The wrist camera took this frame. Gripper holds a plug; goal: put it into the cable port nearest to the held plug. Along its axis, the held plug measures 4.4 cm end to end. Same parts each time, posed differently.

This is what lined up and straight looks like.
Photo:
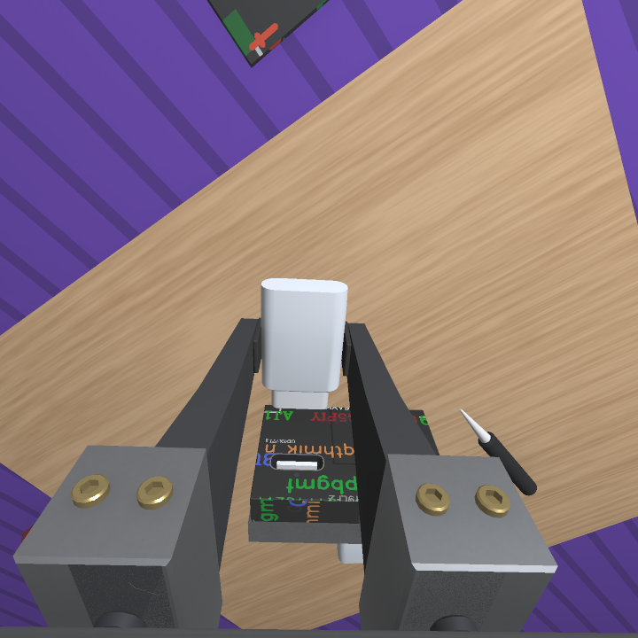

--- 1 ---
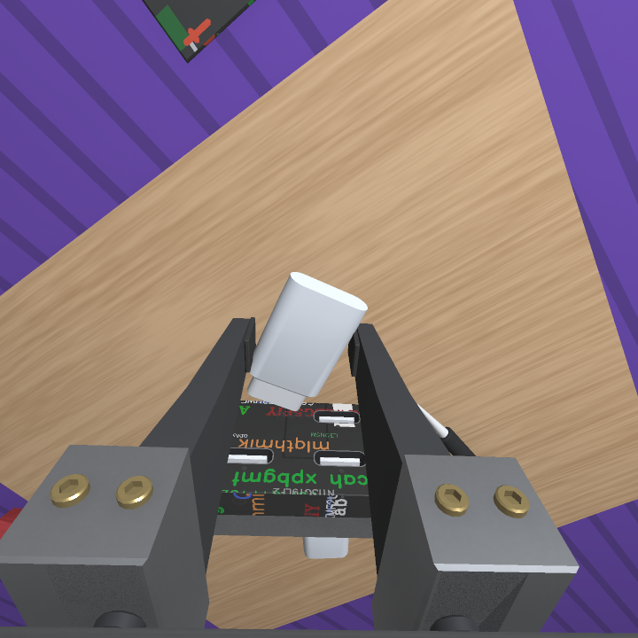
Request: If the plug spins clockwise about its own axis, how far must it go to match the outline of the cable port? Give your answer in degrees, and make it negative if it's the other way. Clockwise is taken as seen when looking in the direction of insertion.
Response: 0
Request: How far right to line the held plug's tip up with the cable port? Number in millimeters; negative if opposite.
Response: -10.0
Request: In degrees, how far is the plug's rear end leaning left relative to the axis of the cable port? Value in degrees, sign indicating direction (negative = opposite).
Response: -22
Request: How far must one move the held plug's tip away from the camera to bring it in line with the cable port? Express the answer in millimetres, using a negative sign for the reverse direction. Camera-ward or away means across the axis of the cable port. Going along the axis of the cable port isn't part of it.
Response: 3.4
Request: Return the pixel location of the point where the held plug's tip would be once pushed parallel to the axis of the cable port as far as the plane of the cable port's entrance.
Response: [273, 460]
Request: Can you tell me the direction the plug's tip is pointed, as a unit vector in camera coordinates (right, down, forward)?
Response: [-0.43, 0.80, 0.42]

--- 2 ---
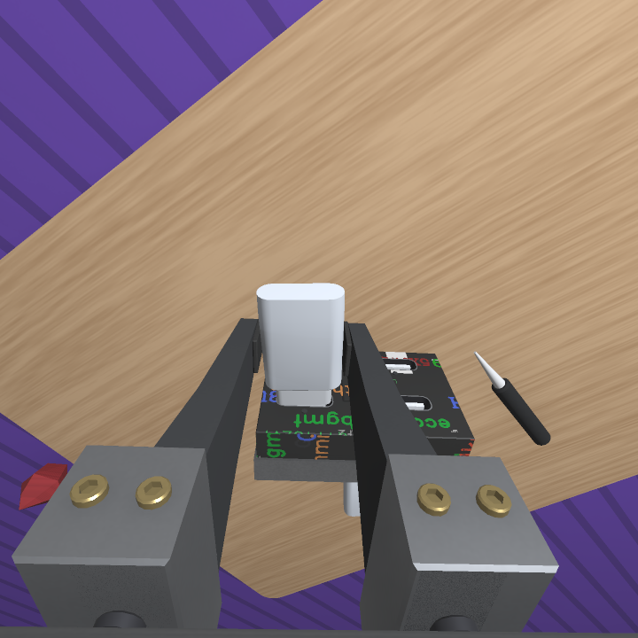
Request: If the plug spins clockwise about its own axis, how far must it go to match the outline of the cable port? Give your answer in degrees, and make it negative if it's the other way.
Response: 0
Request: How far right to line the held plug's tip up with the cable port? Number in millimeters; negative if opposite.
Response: 0.3
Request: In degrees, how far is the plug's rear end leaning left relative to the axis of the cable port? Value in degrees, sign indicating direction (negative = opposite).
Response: 3
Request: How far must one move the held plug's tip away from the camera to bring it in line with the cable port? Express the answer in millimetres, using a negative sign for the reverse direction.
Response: 2.0
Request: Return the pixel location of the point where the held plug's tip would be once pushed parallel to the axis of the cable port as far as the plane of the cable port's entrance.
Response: [303, 403]
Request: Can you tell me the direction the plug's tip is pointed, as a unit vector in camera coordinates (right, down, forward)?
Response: [0.00, 0.82, 0.58]
